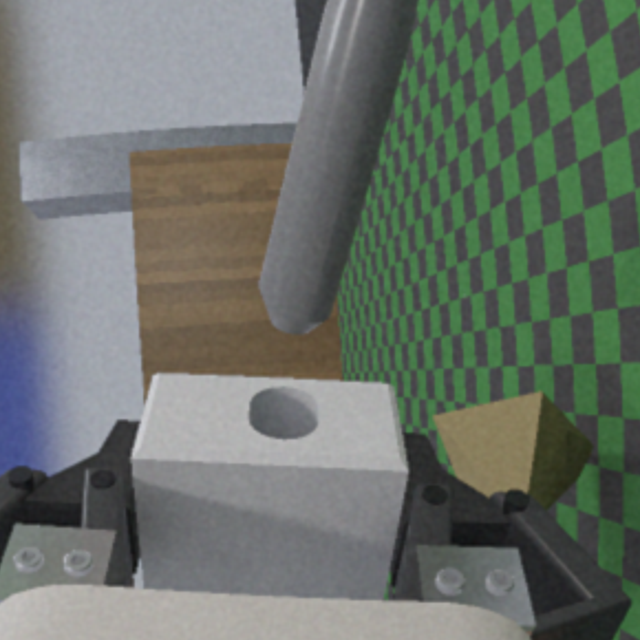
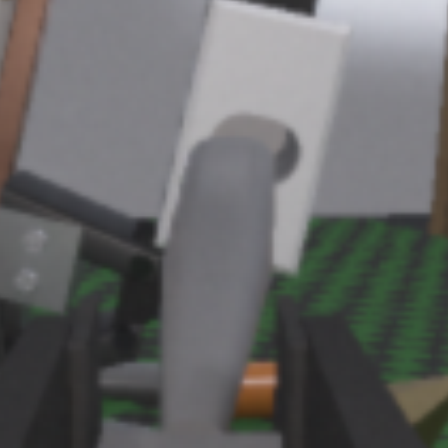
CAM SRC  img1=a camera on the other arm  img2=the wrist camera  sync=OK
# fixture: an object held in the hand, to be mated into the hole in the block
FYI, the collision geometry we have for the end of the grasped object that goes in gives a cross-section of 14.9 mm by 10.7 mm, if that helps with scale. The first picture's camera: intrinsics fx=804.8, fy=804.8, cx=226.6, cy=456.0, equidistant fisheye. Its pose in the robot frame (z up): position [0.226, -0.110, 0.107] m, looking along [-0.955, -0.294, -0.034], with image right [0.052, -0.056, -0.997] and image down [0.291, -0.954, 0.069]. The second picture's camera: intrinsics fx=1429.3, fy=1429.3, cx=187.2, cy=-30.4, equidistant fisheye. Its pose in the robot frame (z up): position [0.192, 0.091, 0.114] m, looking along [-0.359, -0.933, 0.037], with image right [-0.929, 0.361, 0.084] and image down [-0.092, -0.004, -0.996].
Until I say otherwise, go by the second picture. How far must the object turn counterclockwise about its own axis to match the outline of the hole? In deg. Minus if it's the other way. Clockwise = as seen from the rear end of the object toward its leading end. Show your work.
Across its leading end, its midline runs from (205, 160) to (258, 159)
Matched to the hole, that would run from (205, 154) to (257, 166)
So it's rolled about 14° counterclockwise
=> -14
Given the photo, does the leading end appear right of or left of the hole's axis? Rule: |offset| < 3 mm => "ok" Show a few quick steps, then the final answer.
Leading end at (231, 160), hole at (254, 150)
Gap along the axis ≈ 21.6 mm
Pushed straight in, it lands at (228, 144)
Its miss has a component of 26.4 px left
Scale that way ≈ 5.52 px/mm
Offset = 26.4 / 5.52 = 4.8 mm
=> left
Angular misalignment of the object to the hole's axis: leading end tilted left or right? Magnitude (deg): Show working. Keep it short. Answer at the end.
Leading end at (231, 160)
50 mm back along its center line: (216, 272)
If it were straight, that would be at (243, 210)
The difference has a component of 26.7 px left
At about 7.58 px/mm, that's 26.7 / 7.58 = 3.5 mm
Its rear end leans asin(3.5 / 50) = 4° that way, so its leading end points right
=> right, 4 deg
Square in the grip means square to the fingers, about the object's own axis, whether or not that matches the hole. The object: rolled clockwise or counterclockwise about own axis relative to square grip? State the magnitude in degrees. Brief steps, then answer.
Across its leading end, its midline runs from (205, 160) to (258, 159)
Square in the fingers, that would run from (205, 159) to (258, 160)
So it's rolled about 2° counterclockwise
=> counterclockwise, 2 deg
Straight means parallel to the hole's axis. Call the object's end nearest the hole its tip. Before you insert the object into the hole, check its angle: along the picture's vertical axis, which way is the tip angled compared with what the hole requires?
Up
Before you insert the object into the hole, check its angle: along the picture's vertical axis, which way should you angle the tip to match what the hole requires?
Down
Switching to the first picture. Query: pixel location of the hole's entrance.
(283, 411)
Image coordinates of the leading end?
(289, 319)
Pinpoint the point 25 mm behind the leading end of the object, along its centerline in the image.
(327, 176)
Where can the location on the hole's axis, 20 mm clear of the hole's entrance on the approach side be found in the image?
(289, 313)
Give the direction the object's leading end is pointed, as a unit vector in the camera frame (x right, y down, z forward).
[-0.18, 0.75, 0.64]
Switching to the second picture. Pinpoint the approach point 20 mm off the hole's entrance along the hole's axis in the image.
(260, 165)
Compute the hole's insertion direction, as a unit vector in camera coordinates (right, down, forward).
[0.00, 0.00, 1.00]
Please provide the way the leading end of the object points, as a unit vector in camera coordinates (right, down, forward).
[0.07, -0.17, 0.98]
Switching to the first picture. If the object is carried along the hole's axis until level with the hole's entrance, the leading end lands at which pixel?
(283, 427)
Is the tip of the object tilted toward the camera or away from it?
away
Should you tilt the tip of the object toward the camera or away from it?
toward
